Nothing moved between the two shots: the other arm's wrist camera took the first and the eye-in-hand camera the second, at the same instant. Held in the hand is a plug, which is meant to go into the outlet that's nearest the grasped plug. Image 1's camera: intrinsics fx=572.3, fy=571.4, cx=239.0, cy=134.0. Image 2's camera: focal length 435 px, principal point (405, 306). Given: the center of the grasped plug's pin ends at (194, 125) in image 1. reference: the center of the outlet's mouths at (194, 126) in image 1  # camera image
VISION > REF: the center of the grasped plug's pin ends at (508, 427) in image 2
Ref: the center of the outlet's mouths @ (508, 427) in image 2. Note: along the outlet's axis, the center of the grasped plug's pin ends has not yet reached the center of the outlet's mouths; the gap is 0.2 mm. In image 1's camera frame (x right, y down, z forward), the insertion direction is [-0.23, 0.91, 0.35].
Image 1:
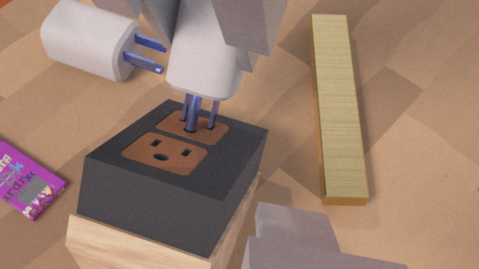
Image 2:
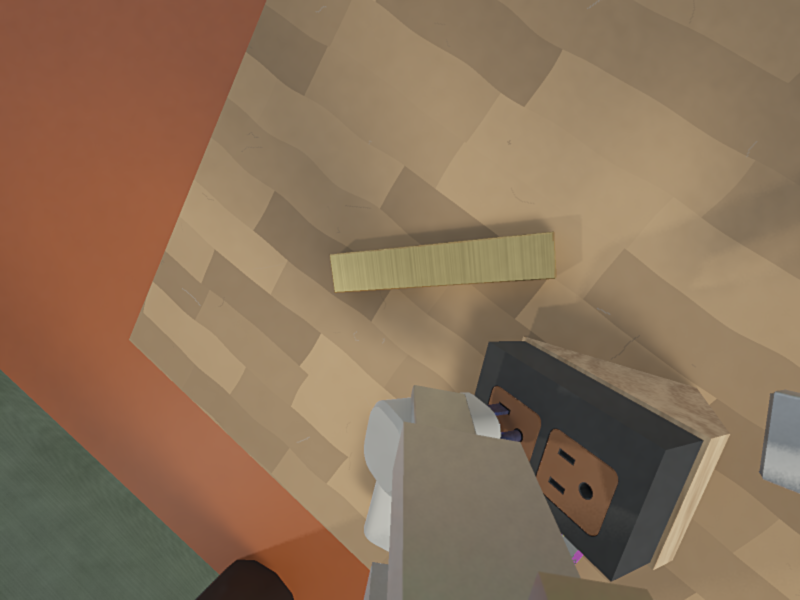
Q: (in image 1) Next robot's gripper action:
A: It's lined up and straight, so slide it straight in.
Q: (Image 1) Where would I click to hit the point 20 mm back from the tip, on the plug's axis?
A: (203, 82)
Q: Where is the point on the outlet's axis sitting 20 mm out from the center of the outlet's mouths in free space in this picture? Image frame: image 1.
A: (203, 83)
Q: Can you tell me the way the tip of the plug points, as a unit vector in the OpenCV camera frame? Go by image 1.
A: [-0.23, 0.91, 0.35]
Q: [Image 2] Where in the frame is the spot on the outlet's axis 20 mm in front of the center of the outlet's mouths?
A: (472, 433)
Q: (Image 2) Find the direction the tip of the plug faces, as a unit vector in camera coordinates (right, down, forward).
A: [0.85, 0.03, 0.52]
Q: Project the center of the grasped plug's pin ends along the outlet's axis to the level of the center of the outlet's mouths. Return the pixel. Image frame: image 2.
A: (508, 427)
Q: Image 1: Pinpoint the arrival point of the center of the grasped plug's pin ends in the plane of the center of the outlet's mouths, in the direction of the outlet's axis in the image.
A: (194, 126)
